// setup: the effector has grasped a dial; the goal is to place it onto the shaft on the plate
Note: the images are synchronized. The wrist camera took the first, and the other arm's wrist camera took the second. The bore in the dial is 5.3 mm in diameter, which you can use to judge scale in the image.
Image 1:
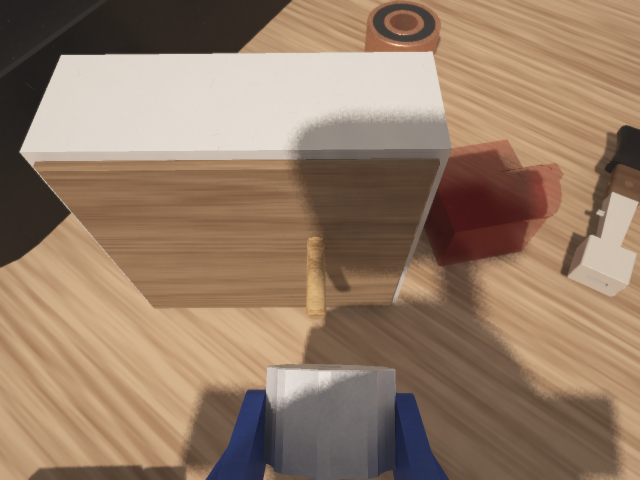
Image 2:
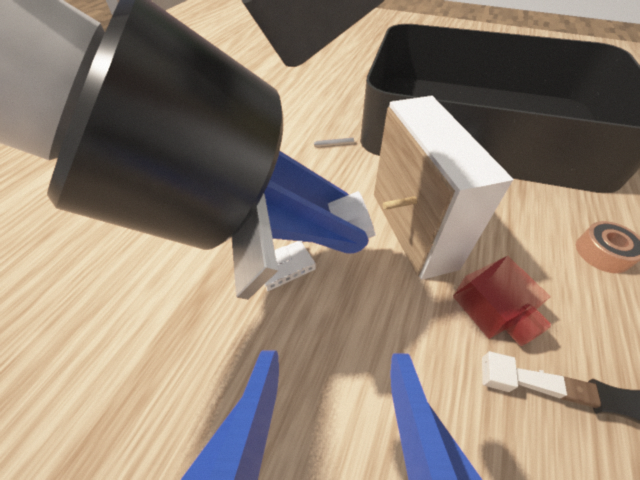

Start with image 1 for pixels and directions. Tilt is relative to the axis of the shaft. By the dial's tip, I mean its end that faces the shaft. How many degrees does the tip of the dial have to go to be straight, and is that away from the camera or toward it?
17°, away from the camera
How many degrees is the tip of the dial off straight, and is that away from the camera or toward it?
17°, toward the camera
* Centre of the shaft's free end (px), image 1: (316,316)
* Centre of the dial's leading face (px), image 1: (331,366)
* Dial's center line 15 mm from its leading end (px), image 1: (330,434)
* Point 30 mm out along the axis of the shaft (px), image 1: (316,446)
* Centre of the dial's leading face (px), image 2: (367,213)
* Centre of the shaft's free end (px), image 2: (383,206)
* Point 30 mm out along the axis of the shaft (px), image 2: (339,215)
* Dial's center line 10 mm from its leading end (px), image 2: (352,219)
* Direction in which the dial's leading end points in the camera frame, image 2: [0.93, -0.36, -0.08]
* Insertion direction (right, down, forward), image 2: [0.96, -0.21, 0.17]
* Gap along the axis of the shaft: 12.7 mm
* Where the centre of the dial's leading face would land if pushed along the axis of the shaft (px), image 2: (385,209)
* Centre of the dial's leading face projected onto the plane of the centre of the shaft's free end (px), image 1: (330,316)
